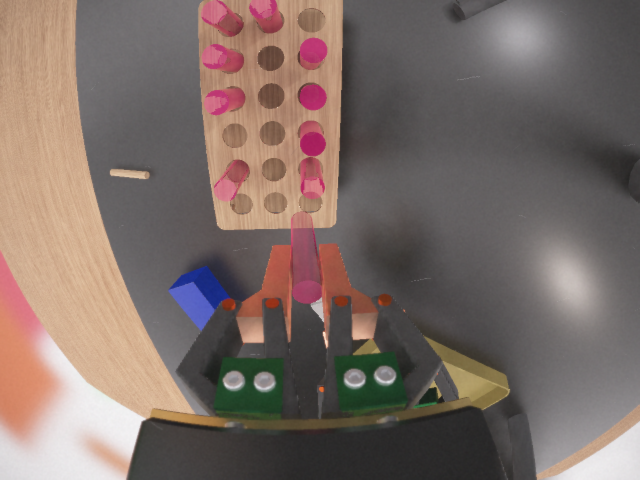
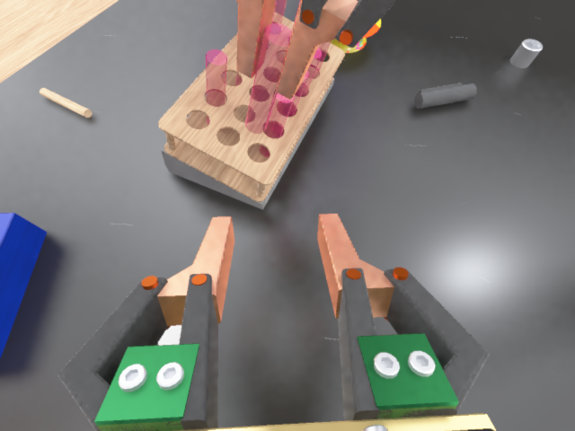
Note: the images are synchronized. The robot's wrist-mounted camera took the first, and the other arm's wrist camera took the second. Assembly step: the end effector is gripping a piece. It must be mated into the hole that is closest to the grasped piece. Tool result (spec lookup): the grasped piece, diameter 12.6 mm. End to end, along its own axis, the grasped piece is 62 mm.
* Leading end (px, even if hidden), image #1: (301, 220)
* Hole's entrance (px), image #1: (310, 202)
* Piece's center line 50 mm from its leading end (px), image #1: (306, 274)
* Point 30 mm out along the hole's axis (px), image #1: (312, 223)
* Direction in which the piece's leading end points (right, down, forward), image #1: [-0.08, -0.54, 0.84]
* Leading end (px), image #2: (255, 125)
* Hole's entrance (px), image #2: (258, 152)
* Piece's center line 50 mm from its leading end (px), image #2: (273, 57)
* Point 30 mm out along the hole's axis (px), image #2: (266, 124)
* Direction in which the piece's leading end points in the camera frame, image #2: [-0.26, 0.33, 0.91]
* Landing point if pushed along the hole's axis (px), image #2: (250, 148)
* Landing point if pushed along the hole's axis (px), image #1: (301, 203)
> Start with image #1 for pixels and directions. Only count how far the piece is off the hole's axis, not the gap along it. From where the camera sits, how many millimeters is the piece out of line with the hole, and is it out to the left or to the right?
6.0 mm, to the left
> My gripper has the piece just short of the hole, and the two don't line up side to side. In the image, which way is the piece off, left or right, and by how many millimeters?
Left, 6.0 mm
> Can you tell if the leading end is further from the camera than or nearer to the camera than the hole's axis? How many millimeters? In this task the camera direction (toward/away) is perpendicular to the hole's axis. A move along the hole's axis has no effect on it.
Further, 0.3 mm
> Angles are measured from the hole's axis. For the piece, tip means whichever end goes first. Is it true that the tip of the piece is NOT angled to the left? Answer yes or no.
no
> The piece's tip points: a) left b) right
a
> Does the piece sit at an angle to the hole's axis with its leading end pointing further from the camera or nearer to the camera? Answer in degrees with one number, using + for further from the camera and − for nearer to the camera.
-1
